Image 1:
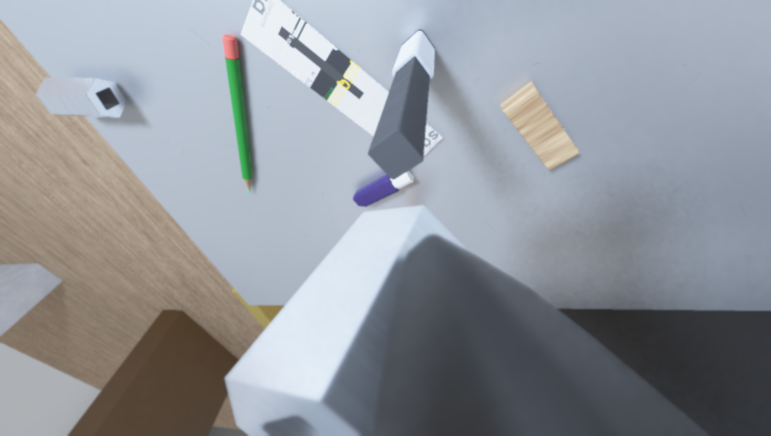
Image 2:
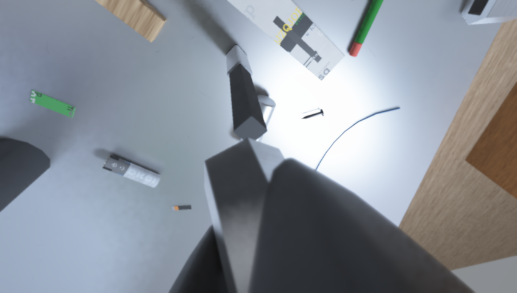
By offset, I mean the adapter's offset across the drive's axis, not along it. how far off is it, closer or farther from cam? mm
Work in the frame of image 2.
closer, 8 mm

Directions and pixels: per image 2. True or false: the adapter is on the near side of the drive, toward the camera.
True

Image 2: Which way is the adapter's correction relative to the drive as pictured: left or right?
Right

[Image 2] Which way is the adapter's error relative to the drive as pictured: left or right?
Left

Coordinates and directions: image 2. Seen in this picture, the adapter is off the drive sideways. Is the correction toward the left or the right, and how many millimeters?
Toward the right, 6 mm

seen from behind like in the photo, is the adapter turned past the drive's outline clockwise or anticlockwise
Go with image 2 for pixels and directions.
anticlockwise

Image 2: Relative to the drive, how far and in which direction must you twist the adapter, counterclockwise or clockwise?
Twist it 10° clockwise.

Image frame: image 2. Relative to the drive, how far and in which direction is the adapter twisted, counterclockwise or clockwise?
It's twisted 10° counterclockwise.

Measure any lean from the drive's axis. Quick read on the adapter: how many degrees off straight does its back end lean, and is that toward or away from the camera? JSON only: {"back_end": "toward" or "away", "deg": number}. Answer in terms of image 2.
{"back_end": "away", "deg": 10}

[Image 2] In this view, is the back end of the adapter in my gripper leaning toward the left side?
No

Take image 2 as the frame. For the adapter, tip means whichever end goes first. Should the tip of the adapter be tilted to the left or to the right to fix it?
The tip should be tilted to the right.
